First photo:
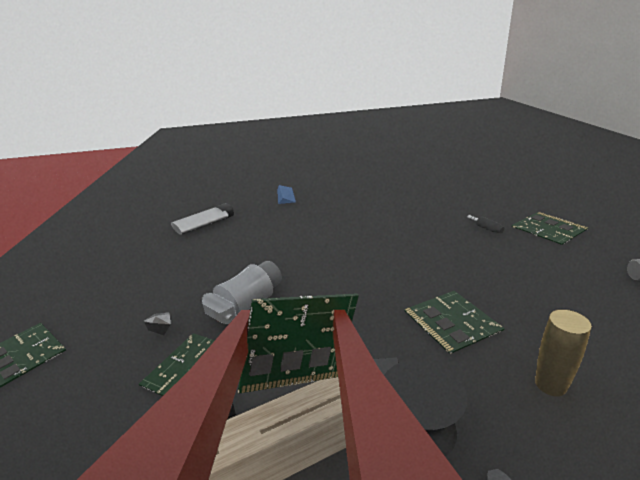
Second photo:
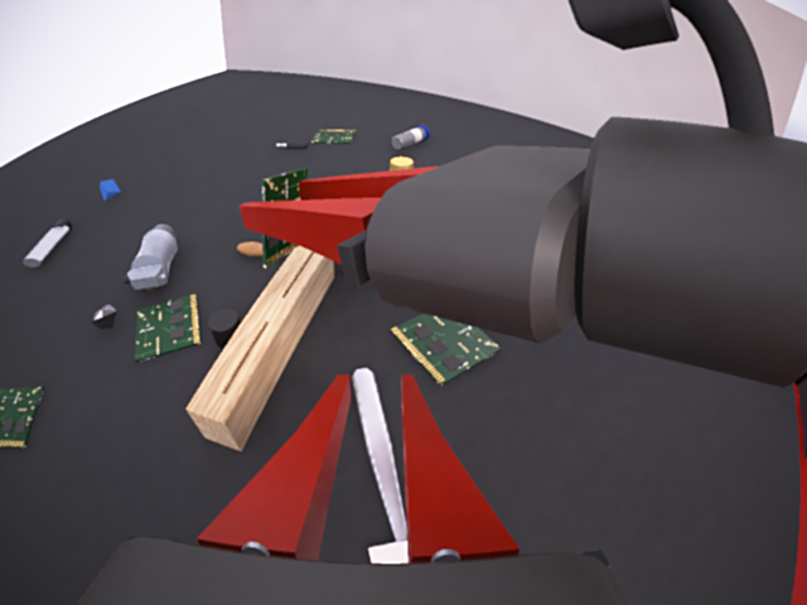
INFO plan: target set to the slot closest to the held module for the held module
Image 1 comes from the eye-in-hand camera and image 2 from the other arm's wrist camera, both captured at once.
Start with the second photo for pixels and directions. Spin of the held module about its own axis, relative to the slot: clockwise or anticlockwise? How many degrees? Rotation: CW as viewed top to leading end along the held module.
1 degree clockwise
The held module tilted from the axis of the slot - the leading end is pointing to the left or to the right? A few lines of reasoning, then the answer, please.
Leading end at (286, 253)
30 mm back along its center line: (286, 202)
If it were straight, that would be at (279, 208)
The difference has a component of 7.6 px to the right
At about 1.83 px/mm, that's 7.6 / 1.83 = 4.2 mm
Its top leans asin(4.2 / 30) = 8° that way, so its leading end points to the left
=> Left
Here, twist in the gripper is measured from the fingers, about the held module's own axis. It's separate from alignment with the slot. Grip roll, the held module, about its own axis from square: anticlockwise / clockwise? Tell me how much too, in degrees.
24 degrees anticlockwise
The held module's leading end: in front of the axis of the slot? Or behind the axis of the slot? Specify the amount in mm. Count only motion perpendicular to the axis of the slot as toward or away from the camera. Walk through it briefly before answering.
The second photo: leading end at (286, 253), slot at (300, 271)
The first photo: leading end at (290, 384), slot at (309, 409)
Let g be the gap along the axis, d the offset away from the second photo's camera, and s the offset to the right in the second photo
s ≈ -6.7 mm
In the second photo it looks 11.4 mm out along the axis: 0.79 g + 0.61 d + 0.01 s = 11.4
In the first photo it looks -7.3 mm across the axis (right is positive): 0.66 d + 0.75 s = -7.3
Solving: g = 17.2 mm, d = -3.4 mm
=> 3.4 mm in front
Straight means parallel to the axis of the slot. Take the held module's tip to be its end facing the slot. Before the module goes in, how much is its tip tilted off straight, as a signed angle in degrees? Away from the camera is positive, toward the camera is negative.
-15°
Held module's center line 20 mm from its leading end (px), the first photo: (298, 348)
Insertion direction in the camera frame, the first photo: [0.07, 0.87, 0.48]
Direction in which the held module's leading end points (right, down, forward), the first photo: [-0.19, 0.92, 0.34]
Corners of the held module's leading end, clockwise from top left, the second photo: (263, 267), (303, 241), (305, 241), (266, 267)
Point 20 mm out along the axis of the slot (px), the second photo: (296, 244)
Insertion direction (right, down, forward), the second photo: [-0.04, 0.73, 0.68]
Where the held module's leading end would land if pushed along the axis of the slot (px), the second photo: (290, 276)
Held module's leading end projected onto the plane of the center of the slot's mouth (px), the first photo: (294, 409)
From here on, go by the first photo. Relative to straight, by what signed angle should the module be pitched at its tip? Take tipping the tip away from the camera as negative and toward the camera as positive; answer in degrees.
-6°
